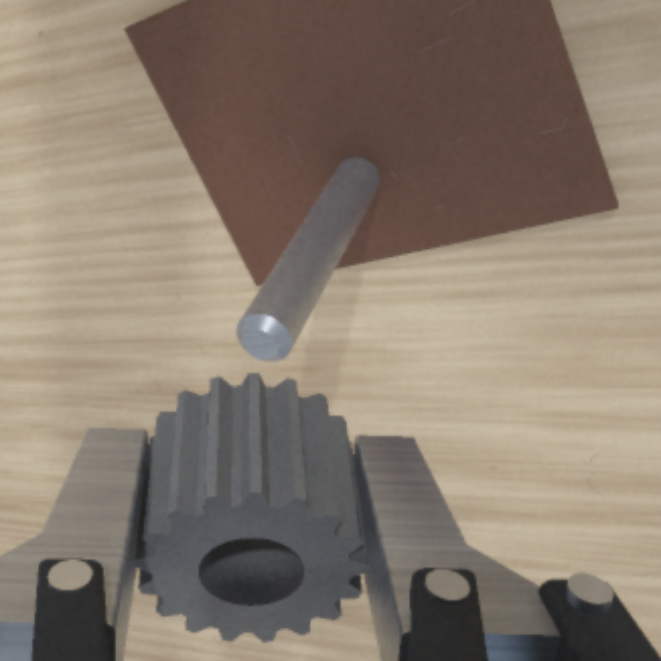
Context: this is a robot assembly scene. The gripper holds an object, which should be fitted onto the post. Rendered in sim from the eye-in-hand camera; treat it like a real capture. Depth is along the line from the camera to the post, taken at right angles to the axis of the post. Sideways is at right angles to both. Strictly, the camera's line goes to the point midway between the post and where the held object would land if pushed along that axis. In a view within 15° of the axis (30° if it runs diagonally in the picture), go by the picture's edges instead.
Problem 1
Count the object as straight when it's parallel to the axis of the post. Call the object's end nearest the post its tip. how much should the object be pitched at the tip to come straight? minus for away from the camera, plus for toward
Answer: +8°
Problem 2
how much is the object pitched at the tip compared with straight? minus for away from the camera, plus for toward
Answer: -8°
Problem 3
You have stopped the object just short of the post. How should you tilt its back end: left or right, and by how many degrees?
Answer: Left, 20°
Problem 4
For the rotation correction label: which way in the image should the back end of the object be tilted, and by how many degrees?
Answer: Left, 20°
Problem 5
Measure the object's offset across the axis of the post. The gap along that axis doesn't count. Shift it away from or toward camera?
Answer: Away
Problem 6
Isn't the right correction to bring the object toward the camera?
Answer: No
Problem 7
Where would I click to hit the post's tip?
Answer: x=259, y=344
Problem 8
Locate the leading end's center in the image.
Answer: x=250, y=449
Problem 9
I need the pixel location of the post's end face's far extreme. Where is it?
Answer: x=253, y=356
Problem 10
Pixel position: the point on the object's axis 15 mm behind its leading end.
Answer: x=251, y=534
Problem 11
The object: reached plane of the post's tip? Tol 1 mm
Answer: no
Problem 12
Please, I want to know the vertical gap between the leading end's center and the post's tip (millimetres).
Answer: 33
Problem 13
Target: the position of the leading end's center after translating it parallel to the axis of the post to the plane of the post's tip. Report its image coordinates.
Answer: x=317, y=319
